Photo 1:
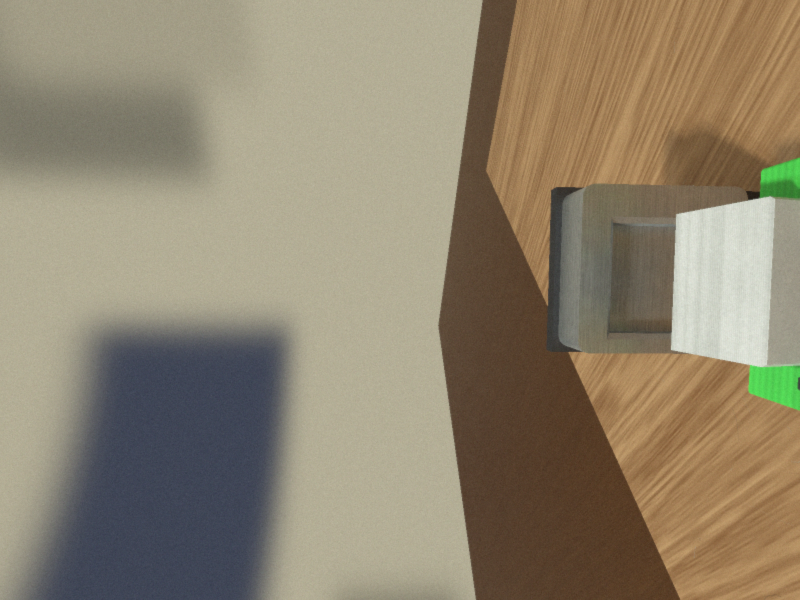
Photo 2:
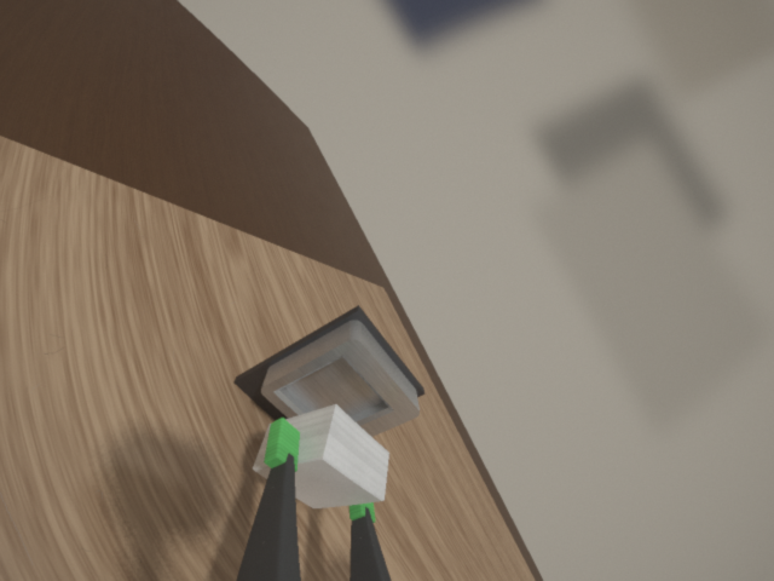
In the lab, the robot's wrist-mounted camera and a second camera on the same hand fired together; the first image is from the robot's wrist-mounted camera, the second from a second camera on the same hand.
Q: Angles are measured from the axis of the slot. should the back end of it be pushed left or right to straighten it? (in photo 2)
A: right
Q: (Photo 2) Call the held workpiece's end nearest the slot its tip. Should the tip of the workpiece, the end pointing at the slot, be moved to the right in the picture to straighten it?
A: No
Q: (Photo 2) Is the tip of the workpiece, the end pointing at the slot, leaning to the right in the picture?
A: Yes
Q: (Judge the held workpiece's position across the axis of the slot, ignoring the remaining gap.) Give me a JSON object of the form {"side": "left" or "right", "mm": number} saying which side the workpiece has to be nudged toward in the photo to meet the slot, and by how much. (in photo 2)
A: {"side": "right", "mm": 0.8}
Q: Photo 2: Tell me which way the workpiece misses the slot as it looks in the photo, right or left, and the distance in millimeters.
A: Left, 0.8 millimeters
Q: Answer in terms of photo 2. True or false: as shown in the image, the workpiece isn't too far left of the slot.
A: False
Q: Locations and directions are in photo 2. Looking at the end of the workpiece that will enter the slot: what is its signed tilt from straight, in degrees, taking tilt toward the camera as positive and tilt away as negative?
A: 6.8°
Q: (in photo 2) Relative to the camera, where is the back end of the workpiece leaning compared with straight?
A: Away from the camera
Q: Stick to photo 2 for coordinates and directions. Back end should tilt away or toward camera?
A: toward
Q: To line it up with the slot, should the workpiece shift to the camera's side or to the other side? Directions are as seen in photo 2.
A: the other side
